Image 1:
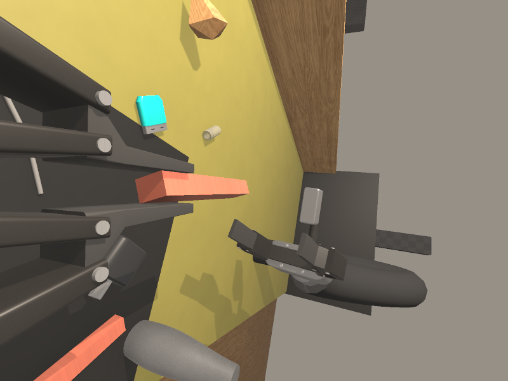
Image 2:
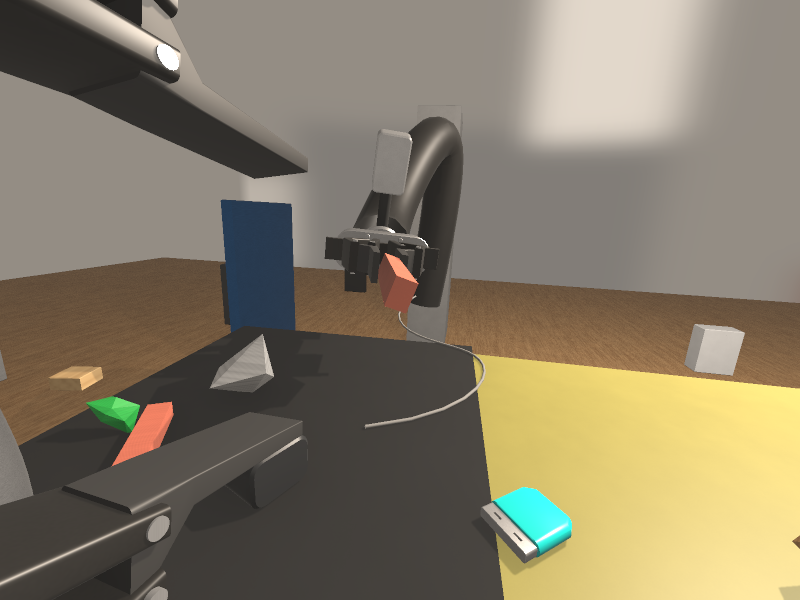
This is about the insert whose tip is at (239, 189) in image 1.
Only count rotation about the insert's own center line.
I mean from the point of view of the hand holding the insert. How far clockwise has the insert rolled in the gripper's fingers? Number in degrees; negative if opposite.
-15
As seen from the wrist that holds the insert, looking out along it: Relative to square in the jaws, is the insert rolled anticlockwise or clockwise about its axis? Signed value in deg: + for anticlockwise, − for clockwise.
15
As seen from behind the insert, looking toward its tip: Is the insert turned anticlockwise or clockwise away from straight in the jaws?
Anticlockwise
